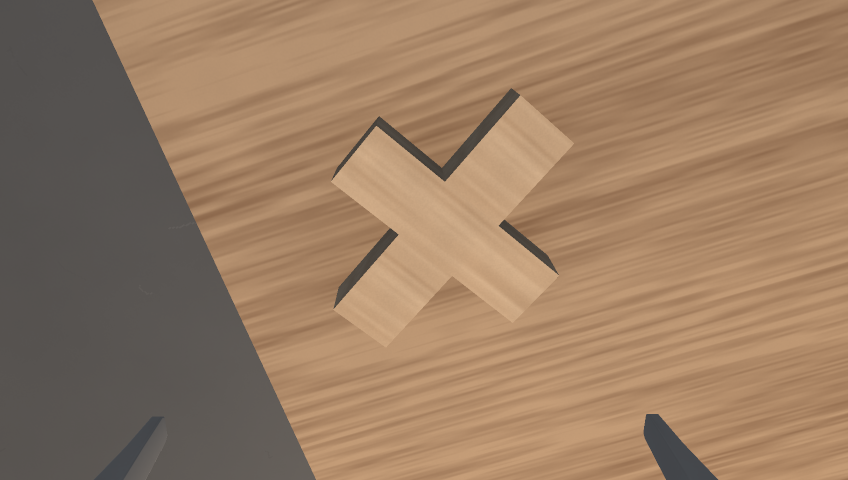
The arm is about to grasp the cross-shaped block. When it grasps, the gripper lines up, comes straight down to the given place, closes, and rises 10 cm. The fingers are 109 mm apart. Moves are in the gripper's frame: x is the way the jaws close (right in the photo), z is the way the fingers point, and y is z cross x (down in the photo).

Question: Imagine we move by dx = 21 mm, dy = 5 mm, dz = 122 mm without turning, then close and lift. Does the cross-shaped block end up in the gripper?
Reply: Yes.

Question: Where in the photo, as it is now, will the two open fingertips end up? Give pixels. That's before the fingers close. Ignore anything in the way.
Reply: (325, 253) and (589, 253)
